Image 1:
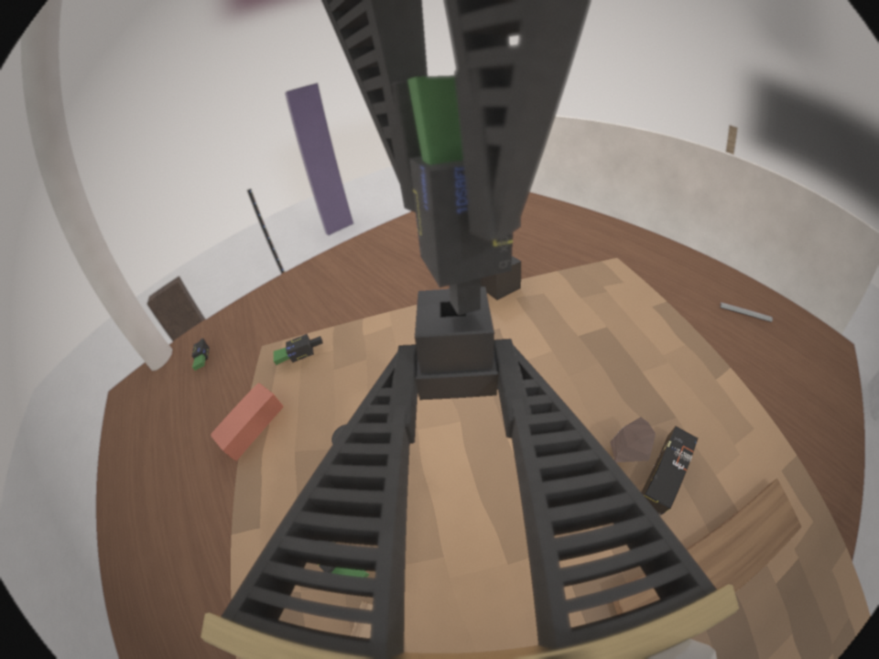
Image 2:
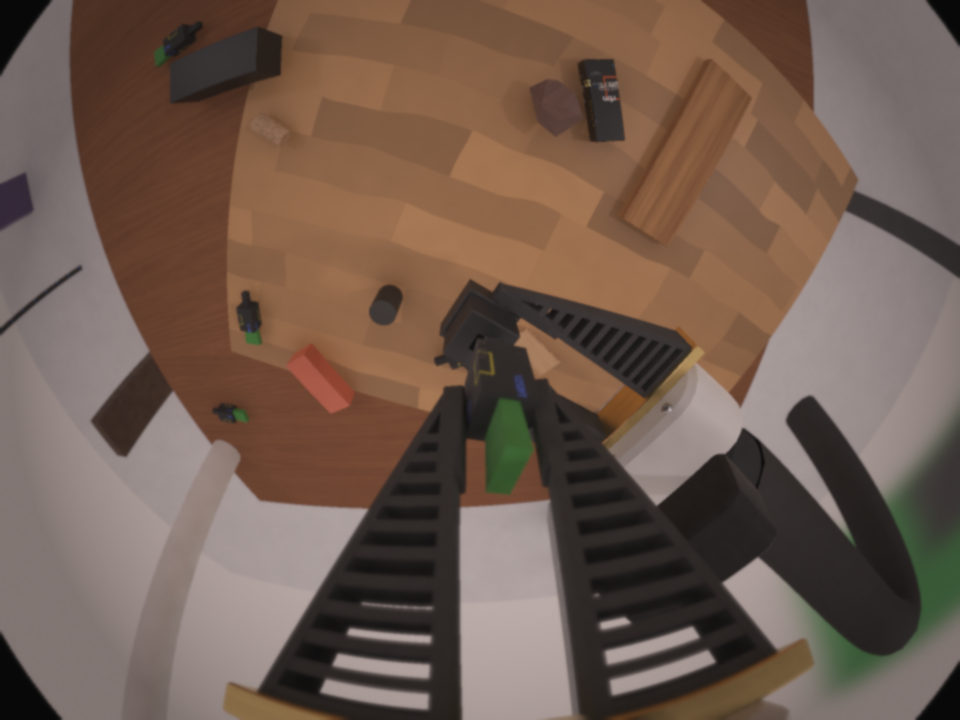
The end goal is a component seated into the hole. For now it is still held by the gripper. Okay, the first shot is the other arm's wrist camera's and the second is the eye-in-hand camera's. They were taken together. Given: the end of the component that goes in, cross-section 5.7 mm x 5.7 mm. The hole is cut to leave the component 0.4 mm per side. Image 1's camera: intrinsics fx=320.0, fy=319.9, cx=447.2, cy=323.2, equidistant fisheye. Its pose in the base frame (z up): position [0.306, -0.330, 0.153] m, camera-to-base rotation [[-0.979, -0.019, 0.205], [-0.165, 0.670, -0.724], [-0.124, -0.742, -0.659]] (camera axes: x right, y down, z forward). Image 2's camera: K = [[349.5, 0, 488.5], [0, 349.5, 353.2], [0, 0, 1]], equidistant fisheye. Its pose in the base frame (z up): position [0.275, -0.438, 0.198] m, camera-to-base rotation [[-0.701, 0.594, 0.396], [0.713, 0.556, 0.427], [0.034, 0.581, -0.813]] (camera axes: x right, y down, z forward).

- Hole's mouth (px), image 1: [452, 308]
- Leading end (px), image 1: [465, 306]
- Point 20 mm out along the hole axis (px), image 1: [448, 237]
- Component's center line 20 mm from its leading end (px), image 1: [462, 231]
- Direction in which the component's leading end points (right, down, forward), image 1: [0.06, 0.76, 0.65]
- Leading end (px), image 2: [491, 344]
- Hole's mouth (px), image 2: [481, 345]
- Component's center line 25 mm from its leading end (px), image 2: [498, 392]
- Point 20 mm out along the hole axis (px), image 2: [484, 381]
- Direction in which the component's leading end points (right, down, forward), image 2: [-0.06, -0.53, 0.85]
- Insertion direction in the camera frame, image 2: [-0.06, -0.53, 0.85]
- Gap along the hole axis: 2.2 mm
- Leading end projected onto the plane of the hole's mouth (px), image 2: [491, 341]
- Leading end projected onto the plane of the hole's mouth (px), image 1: [465, 312]
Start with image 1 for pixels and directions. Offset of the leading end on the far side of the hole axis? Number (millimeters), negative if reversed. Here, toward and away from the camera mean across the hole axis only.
-1.9
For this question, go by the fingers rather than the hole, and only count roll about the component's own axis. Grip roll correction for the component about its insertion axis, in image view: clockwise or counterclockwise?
counterclockwise
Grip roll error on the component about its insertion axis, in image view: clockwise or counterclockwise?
clockwise
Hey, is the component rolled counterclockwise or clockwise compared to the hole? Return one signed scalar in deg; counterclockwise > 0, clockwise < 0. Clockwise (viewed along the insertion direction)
18
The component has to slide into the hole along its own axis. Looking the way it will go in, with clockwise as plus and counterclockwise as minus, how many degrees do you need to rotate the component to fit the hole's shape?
+18°
